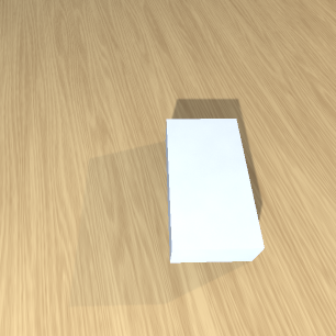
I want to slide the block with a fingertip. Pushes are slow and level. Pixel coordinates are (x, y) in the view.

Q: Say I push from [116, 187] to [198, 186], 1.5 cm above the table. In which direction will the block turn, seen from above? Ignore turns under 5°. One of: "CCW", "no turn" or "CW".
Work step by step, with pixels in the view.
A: In the view, it goes mostly right.
The center of mass is at [206, 184].
The push's line passes through the center of mass.
Pushing right, through the center of mass, slides it with almost no turn.
Answer: no turn
